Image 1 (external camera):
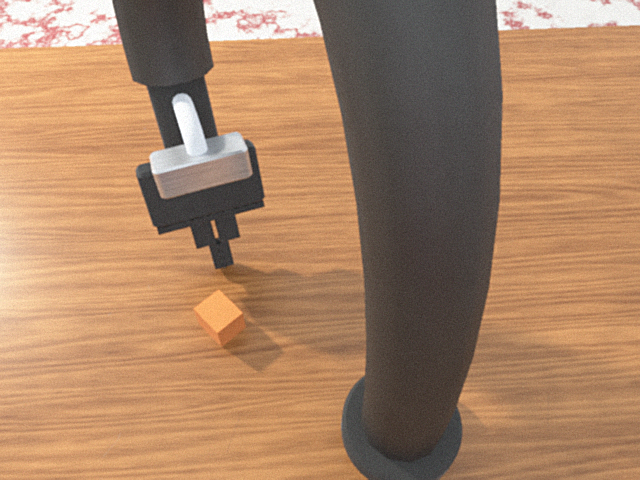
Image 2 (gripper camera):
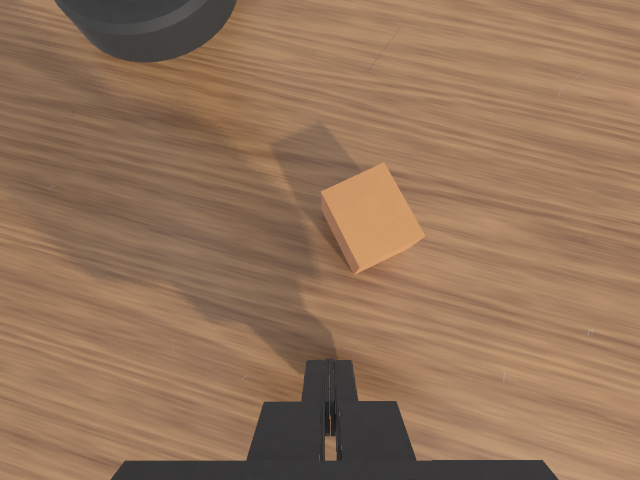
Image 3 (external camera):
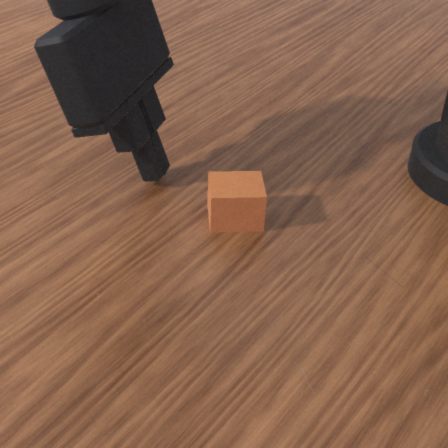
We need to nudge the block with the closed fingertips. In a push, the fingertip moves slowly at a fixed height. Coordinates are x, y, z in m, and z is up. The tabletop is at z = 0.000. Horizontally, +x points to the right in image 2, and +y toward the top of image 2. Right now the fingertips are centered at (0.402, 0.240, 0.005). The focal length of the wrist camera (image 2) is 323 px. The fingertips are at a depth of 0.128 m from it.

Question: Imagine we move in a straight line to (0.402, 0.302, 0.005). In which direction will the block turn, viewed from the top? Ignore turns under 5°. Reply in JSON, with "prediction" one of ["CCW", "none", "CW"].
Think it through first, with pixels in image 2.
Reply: The push goes from (329, 372) to (330, 221).
In image 2, it goes mostly up.
The center of mass is at (368, 222). Projected to the push's height, it's at (365, 226).
The push's line passes left of the center of mass.
Pushing up, left of the center of mass, turns it clockwise.
Answer: {"prediction": "CW"}

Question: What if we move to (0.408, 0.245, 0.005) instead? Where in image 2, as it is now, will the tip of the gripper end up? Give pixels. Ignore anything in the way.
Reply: (344, 358)

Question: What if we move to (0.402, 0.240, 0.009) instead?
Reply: (329, 374)
